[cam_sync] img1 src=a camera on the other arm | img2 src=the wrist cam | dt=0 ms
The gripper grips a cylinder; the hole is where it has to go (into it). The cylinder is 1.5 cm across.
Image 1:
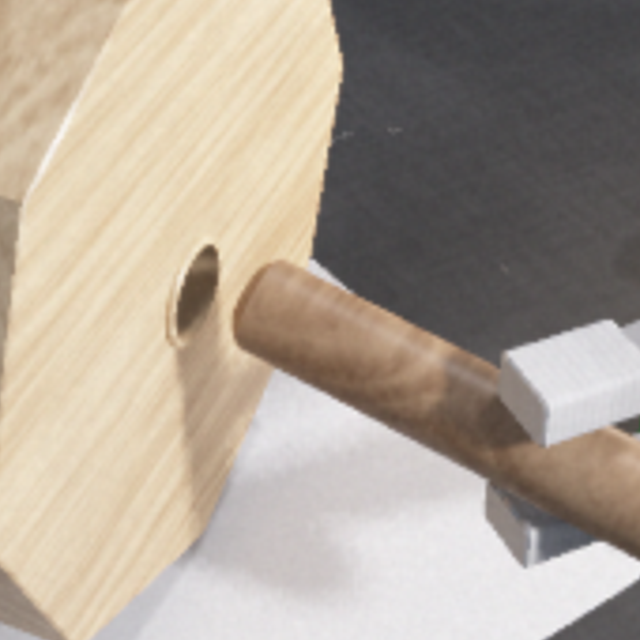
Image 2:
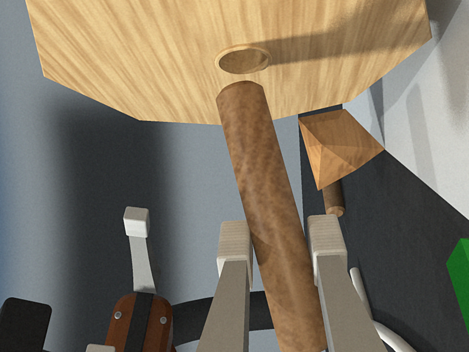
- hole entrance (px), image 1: (198, 293)
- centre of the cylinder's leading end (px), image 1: (249, 297)
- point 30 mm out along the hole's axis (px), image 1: (383, 347)
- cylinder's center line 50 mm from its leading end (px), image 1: (554, 456)
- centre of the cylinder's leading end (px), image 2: (237, 88)
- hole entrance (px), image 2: (243, 62)
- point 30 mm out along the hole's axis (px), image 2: (249, 155)
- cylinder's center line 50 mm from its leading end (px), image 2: (281, 249)
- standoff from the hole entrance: 9 mm
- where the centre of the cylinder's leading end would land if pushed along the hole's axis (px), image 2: (236, 63)
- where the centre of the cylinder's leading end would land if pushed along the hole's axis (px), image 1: (197, 282)

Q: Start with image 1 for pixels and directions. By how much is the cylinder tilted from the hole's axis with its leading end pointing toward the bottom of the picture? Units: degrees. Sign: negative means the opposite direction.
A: -11

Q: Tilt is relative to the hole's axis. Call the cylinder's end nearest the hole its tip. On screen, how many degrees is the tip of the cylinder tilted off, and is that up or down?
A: 11°, up

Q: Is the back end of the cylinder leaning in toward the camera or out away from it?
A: away

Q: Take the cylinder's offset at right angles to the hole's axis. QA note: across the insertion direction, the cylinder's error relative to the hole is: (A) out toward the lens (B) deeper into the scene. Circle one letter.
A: A

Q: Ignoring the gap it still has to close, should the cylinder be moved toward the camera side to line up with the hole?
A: No
